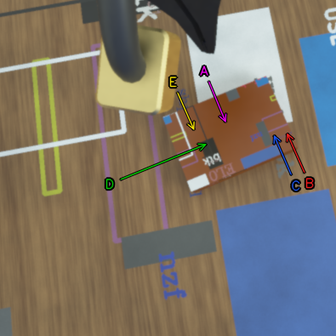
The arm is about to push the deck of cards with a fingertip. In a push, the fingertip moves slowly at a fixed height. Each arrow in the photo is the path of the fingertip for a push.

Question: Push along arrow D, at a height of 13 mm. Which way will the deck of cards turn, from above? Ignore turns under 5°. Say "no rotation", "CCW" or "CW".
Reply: no rotation
